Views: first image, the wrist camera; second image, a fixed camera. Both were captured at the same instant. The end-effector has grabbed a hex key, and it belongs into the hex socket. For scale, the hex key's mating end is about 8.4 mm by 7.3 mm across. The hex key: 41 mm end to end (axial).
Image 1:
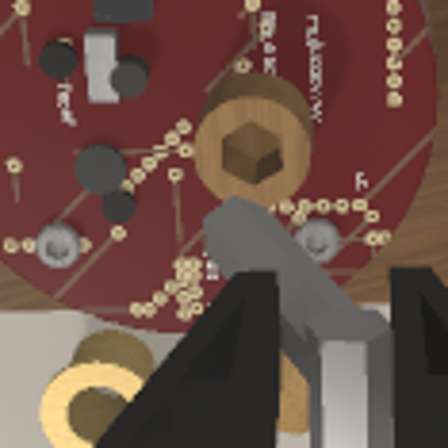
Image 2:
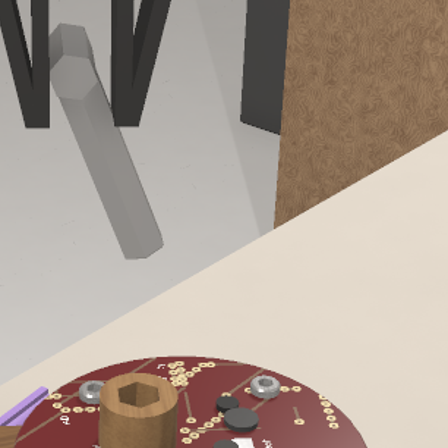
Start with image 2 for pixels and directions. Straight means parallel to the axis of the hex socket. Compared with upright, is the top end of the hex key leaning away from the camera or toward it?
toward

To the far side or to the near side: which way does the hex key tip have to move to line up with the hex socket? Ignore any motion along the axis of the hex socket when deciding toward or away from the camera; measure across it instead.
Far side

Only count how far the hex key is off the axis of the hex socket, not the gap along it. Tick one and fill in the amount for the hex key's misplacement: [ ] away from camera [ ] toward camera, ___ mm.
Toward camera, 2.9 mm

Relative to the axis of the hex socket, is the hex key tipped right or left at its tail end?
Left

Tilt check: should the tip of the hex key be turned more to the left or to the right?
left

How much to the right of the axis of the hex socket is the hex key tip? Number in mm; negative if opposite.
0.4

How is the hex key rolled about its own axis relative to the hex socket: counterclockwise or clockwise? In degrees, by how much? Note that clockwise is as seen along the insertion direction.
0°

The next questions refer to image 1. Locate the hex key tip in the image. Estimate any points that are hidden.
[234, 228]

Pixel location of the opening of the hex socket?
[252, 153]

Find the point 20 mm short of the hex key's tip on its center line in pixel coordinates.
[293, 297]

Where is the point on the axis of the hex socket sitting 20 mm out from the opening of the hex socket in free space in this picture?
[243, 210]

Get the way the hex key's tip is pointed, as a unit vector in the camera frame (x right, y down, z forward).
[-0.37, -0.41, 0.83]

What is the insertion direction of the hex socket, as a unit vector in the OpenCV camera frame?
[-0.02, -0.43, 0.90]

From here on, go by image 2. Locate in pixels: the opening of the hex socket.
[138, 394]

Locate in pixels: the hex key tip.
[144, 248]

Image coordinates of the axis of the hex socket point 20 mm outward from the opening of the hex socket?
[140, 304]

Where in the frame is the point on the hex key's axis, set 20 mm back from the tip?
[105, 153]

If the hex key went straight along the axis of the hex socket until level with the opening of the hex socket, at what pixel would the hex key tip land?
[140, 403]

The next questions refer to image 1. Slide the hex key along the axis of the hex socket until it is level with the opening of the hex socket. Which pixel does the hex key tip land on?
[250, 132]

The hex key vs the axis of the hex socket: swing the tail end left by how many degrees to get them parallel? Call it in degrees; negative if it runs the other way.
20

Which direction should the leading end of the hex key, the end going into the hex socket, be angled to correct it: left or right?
right
